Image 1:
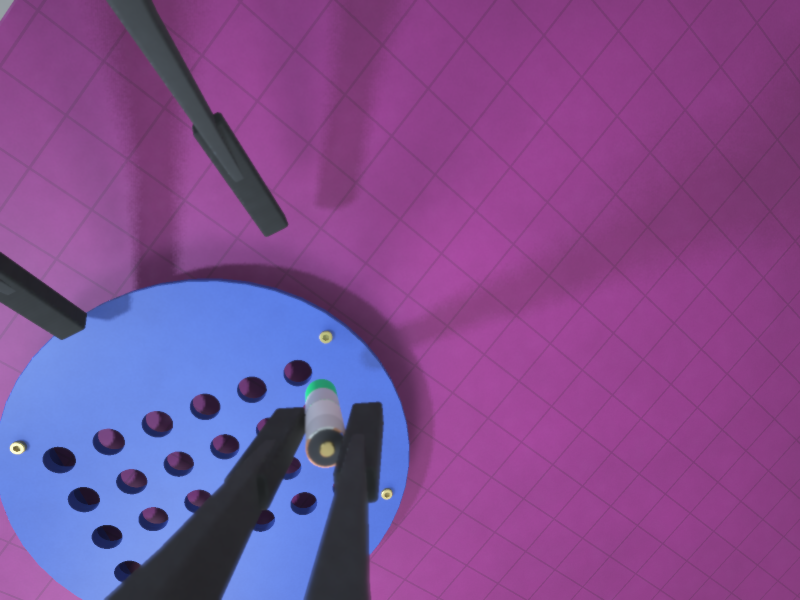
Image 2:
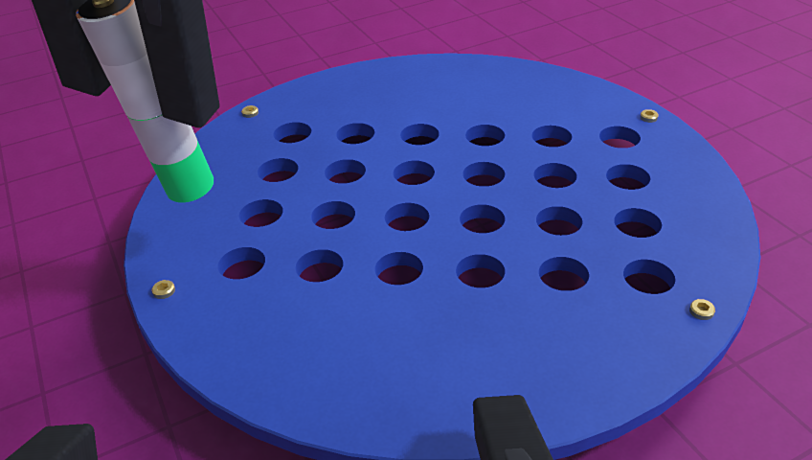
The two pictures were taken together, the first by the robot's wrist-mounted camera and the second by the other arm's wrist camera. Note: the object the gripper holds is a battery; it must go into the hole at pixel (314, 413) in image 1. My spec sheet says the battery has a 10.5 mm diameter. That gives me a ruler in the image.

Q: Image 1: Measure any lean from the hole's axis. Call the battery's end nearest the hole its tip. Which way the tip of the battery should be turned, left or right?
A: It should be turned to the right.
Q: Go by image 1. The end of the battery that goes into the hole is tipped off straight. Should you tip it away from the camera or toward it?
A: toward
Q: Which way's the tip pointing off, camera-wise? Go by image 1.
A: Away from the camera.
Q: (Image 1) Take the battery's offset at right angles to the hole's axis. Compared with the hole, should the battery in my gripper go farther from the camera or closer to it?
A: It should go farther from the camera.
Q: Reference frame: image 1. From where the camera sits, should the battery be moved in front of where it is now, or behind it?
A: behind
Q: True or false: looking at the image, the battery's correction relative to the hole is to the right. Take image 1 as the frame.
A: False
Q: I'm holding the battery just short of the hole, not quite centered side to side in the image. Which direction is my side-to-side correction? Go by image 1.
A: Leftward.
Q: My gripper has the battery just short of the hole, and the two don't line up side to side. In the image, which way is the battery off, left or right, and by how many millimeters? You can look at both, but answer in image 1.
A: Right, 2.1 mm
